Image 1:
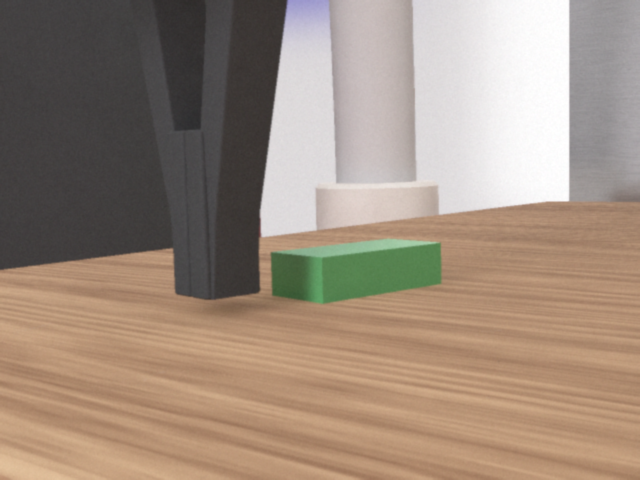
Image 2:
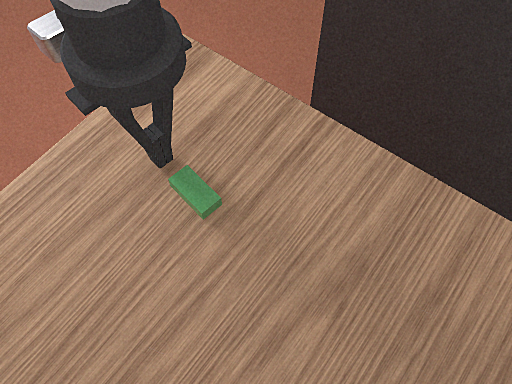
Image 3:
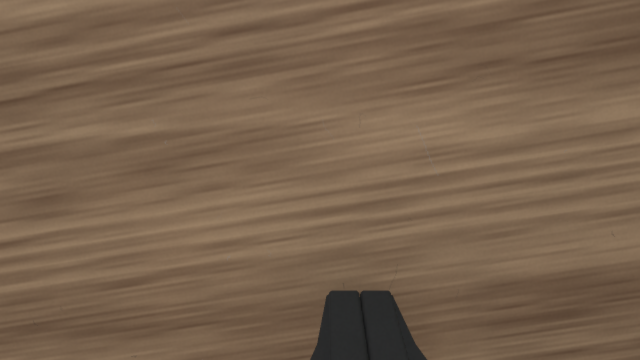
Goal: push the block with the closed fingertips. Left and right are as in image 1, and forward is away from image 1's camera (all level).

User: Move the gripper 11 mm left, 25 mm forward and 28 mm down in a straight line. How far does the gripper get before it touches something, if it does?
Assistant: About 7 mm
